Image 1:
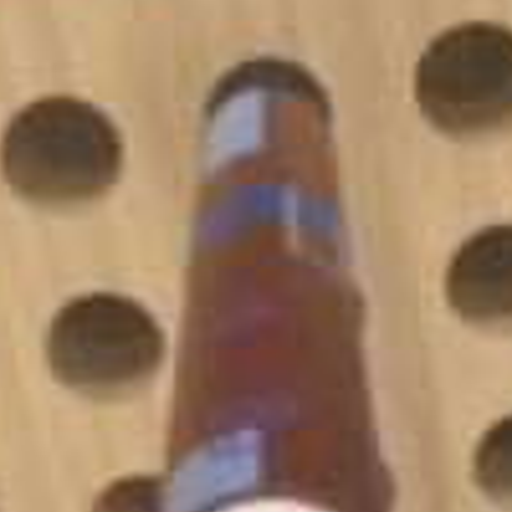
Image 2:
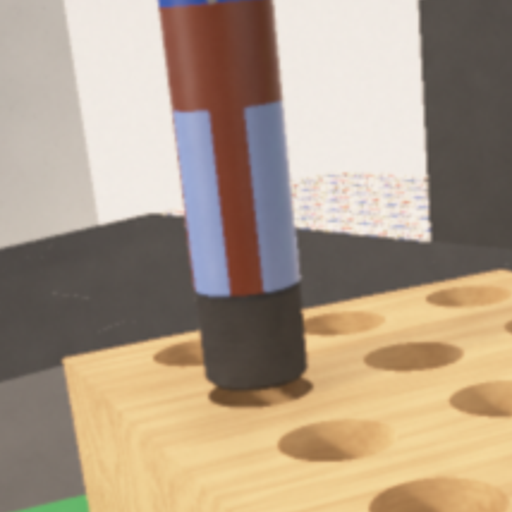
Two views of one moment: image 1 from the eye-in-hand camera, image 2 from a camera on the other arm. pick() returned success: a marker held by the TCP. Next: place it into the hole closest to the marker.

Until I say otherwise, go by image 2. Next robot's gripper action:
It's lined up and straight, so guide it straight in.
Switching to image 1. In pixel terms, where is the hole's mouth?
(268, 119)
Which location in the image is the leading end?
(268, 122)
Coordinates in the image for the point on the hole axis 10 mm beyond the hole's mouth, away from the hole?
(268, 141)
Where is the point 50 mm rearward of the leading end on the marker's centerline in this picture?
(269, 256)
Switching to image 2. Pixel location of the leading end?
(257, 377)
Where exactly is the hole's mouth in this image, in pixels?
(260, 390)
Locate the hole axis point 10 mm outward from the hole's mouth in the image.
(253, 326)
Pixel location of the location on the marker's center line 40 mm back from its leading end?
(226, 97)
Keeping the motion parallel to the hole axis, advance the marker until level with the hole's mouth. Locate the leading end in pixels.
(258, 390)
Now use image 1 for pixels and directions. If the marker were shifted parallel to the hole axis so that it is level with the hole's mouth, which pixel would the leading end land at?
(268, 117)
